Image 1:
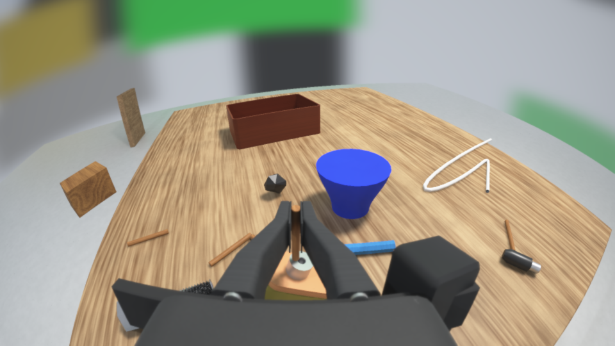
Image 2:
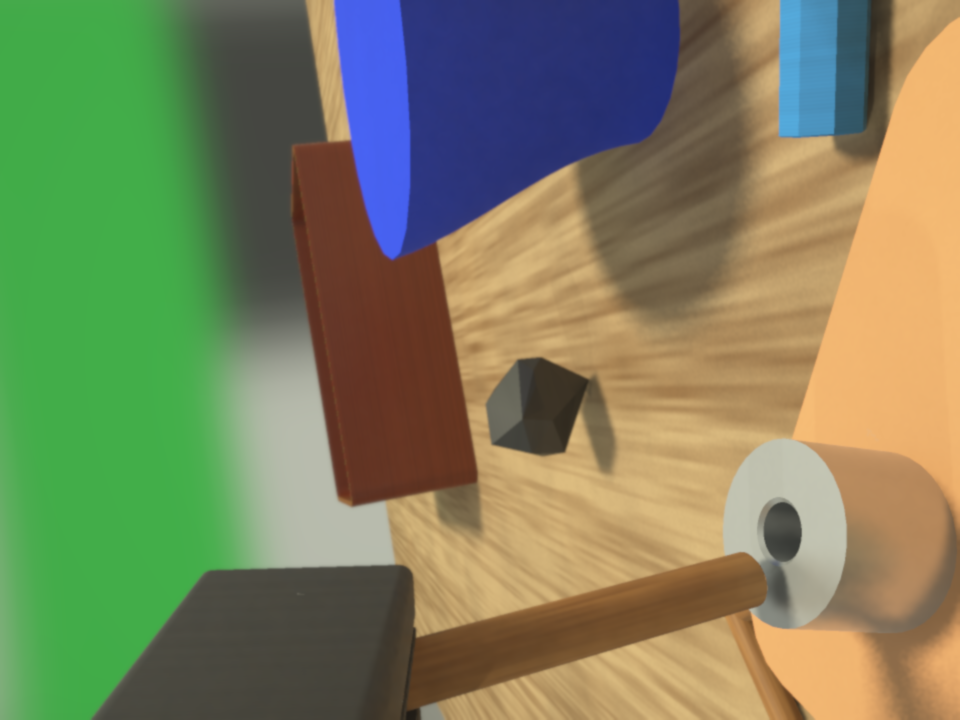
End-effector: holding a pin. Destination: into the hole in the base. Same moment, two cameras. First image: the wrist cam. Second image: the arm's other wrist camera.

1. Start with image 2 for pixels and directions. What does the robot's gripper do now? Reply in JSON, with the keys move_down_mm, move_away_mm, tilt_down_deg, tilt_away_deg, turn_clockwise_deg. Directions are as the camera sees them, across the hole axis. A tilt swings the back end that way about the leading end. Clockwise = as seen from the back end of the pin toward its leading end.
{"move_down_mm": -4.6, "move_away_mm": -1.7, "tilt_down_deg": -15, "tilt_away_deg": 1, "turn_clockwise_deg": 0}
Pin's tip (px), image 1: (295, 258)
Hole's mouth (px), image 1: (301, 260)
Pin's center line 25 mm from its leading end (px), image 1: (295, 237)
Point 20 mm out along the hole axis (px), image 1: (309, 242)
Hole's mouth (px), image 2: (778, 531)
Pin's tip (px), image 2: (750, 578)
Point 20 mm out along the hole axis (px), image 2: (593, 516)
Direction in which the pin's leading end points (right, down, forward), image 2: [0.92, -0.12, 0.38]
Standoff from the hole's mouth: 2 mm
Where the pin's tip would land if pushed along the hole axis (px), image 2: (767, 579)
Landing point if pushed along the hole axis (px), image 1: (295, 259)

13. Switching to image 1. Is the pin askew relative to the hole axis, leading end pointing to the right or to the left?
Right
